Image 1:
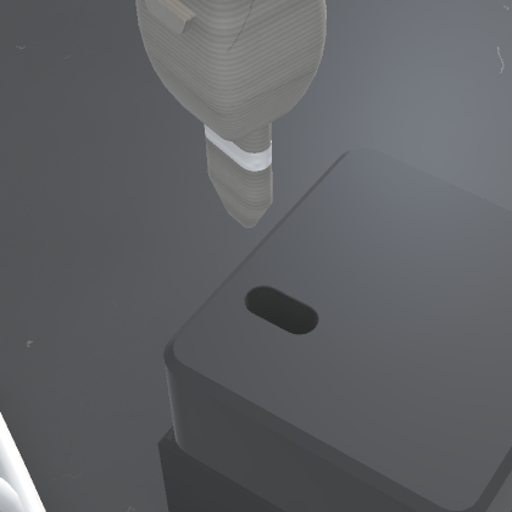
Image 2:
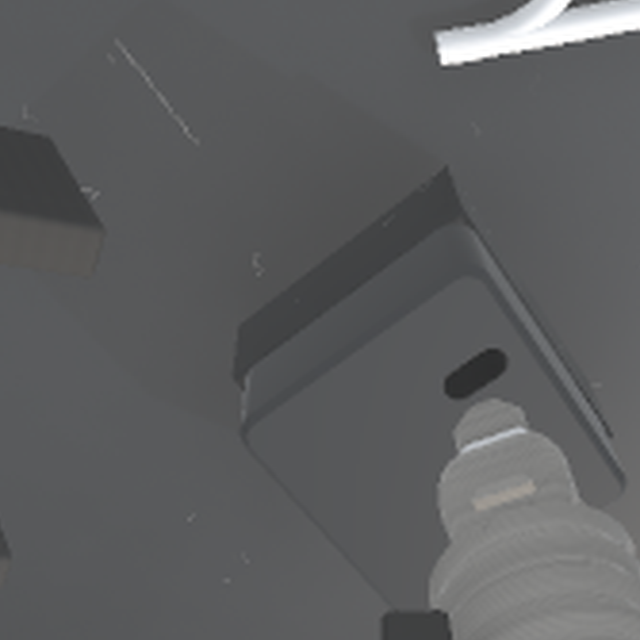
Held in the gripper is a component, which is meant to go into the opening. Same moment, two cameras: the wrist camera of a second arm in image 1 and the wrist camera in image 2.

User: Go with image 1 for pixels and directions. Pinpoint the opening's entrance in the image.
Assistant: (281, 309)

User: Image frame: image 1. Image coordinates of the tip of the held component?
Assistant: (241, 216)

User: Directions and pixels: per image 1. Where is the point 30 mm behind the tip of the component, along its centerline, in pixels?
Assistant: (232, 37)

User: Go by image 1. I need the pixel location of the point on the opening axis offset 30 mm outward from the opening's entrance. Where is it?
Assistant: (279, 168)

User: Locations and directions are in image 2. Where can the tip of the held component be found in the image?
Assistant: (484, 407)

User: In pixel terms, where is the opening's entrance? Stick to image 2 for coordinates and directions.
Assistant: (475, 374)

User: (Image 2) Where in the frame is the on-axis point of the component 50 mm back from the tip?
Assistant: (536, 601)

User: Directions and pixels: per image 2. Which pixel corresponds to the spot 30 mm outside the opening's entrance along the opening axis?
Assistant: (498, 458)

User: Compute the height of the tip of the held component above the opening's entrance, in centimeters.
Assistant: 2.48 cm

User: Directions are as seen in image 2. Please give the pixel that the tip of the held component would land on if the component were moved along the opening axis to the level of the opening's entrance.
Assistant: (466, 342)

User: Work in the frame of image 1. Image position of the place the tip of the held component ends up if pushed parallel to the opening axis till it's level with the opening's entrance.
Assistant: (247, 330)

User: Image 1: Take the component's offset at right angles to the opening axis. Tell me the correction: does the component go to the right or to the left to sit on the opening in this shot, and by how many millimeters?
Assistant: To the right, 5.2 millimeters

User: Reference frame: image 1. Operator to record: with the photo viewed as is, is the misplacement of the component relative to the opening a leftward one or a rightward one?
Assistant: Leftward

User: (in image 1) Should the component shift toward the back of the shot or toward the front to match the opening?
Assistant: Toward the back

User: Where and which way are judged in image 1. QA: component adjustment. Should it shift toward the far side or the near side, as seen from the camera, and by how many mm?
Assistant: Far side, 3.8 mm

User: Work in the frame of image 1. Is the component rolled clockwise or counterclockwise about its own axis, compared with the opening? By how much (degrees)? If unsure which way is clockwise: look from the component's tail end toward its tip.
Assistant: clockwise, 15.0 deg

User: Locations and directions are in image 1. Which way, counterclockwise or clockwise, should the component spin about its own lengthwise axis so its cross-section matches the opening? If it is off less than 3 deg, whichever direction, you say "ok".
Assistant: counterclockwise

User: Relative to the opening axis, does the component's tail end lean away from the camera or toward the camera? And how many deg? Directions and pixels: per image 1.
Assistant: 0.0 deg

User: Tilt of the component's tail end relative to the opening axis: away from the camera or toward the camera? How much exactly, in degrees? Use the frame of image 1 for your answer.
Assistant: 0.0 deg
